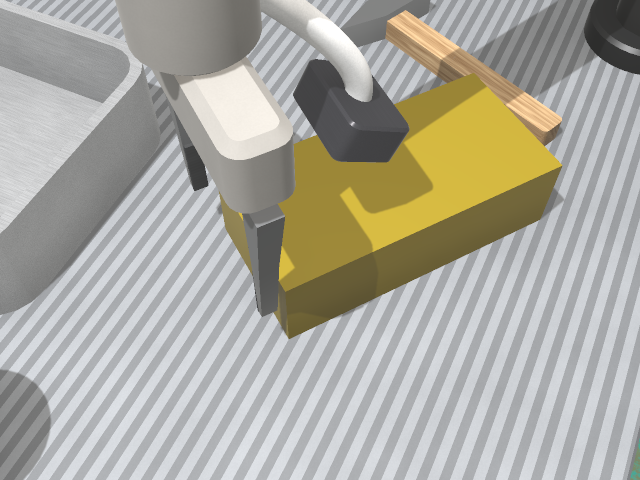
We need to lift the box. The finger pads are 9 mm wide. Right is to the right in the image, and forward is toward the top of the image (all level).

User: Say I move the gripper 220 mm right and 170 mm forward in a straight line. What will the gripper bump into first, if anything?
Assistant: The box
